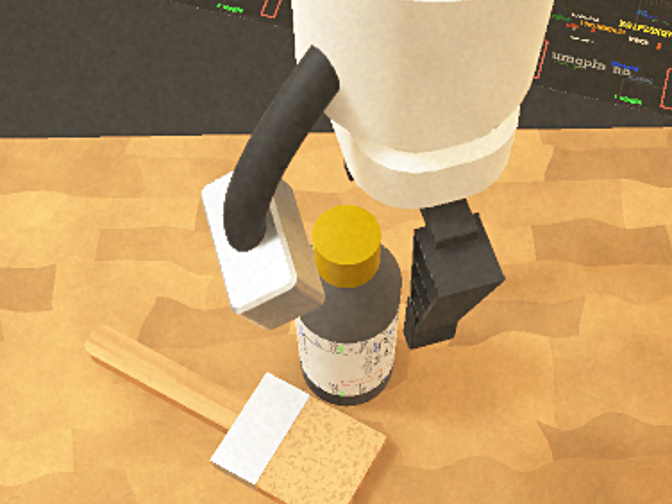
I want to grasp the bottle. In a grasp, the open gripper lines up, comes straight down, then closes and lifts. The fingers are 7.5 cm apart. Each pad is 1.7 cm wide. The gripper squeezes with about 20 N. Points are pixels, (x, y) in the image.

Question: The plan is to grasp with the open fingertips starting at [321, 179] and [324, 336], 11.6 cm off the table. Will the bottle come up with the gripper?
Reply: Yes
